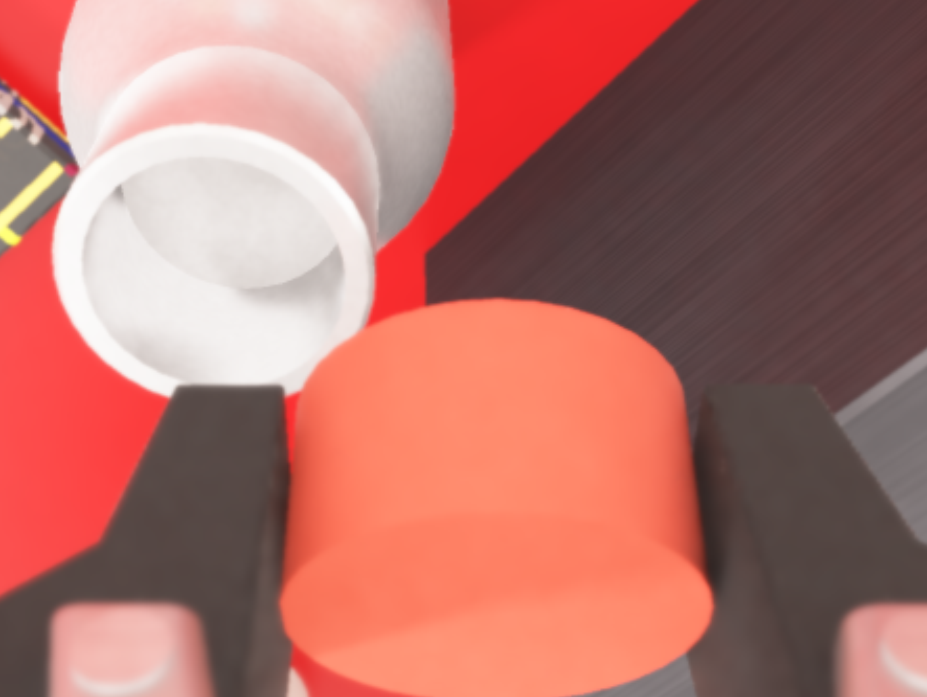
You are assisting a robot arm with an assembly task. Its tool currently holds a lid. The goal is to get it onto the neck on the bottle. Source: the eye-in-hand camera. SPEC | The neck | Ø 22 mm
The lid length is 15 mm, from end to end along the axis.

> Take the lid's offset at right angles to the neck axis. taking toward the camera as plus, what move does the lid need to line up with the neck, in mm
+6.1 mm

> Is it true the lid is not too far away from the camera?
No

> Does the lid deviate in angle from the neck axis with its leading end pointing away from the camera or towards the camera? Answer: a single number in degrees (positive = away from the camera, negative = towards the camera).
-20

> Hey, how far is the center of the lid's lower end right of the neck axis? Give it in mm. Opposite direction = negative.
19.4

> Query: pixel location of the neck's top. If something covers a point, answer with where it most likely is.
(214, 279)

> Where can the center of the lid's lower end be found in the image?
(489, 420)

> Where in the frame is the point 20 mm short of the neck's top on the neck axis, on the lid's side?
(168, 457)

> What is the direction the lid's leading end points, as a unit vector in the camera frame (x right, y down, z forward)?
[0.02, -0.82, 0.58]

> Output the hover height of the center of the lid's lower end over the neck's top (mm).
5.9

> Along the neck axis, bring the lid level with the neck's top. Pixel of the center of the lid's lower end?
(485, 372)

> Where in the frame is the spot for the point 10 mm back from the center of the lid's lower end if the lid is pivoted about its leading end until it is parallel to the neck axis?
(497, 515)

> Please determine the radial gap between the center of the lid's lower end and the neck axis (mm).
20.3
